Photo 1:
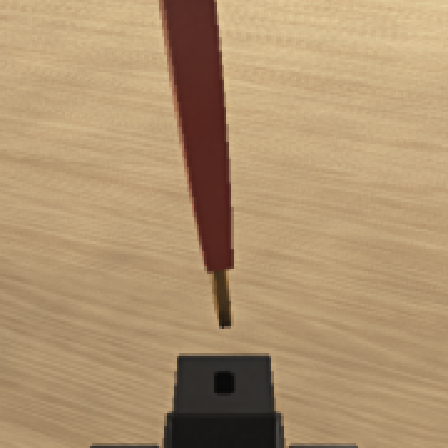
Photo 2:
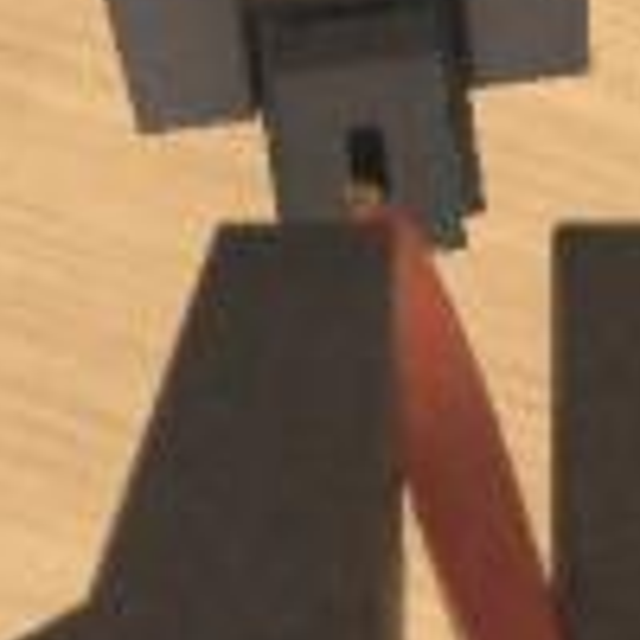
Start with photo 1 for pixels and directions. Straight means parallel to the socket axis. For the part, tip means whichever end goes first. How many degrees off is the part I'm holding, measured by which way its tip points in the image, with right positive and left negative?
6°

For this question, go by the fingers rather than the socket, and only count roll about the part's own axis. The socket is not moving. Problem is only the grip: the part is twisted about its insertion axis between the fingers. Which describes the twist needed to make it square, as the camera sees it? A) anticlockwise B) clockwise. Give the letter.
B

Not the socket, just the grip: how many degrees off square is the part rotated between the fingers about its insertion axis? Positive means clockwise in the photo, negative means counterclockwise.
-16°

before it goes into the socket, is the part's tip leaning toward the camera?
no

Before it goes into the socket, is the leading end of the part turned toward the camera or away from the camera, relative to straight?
away
